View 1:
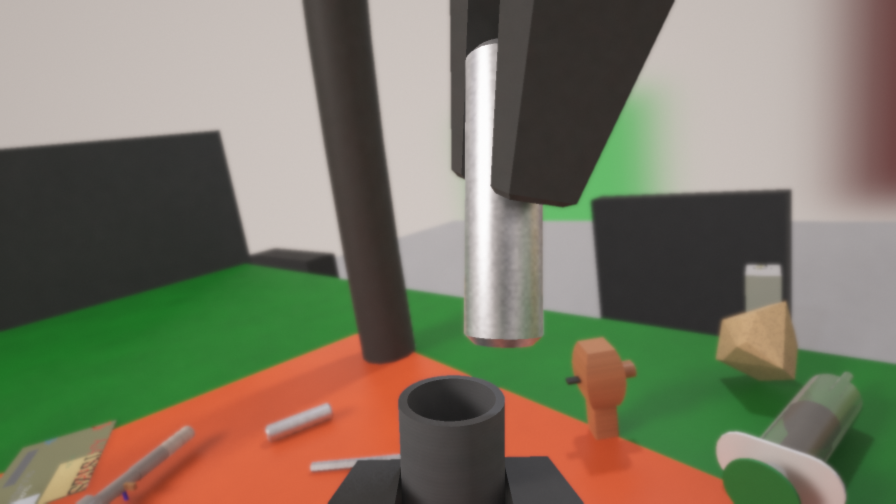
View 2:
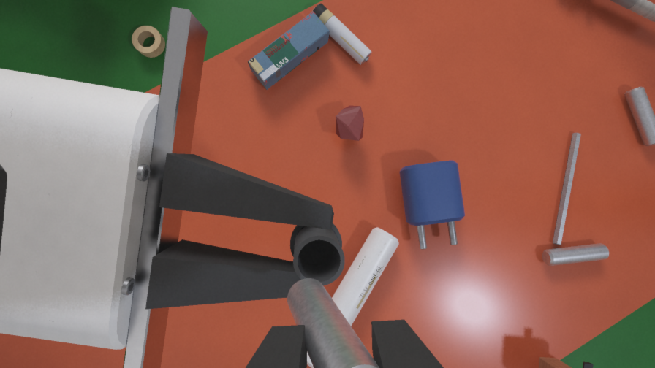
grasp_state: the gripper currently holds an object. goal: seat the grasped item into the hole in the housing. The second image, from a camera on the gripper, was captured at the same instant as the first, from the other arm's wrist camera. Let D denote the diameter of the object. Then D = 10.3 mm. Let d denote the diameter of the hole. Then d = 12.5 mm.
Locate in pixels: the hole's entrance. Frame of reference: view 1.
(451, 398)
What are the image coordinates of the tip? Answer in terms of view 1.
(503, 343)
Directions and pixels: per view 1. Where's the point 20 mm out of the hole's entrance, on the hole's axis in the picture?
(448, 258)
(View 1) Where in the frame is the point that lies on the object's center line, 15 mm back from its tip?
(503, 229)
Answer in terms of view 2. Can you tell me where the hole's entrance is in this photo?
(319, 261)
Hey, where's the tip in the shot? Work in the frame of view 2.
(305, 294)
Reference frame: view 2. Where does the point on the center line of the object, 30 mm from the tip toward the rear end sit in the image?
(343, 364)
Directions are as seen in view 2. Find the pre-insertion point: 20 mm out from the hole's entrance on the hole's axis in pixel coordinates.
(323, 285)
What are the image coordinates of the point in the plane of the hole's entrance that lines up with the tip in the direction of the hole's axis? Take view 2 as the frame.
(305, 282)
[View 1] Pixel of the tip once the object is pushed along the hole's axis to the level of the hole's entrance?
(503, 407)
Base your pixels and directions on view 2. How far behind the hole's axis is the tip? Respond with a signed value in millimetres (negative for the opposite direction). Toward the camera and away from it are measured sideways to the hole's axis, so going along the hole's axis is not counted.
6
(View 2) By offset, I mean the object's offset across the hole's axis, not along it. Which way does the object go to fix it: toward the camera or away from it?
Toward the camera, 6 mm.
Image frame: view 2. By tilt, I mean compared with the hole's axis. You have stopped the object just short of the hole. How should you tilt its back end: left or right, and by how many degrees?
Left, 12°
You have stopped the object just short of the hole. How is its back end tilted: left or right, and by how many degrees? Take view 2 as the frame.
Right, 12°
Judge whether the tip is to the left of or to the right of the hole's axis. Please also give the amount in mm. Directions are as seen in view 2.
Left, 5 mm
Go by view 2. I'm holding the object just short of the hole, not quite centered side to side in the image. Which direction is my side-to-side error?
Leftward.
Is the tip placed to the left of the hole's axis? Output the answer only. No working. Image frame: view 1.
No
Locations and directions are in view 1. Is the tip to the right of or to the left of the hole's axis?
Right
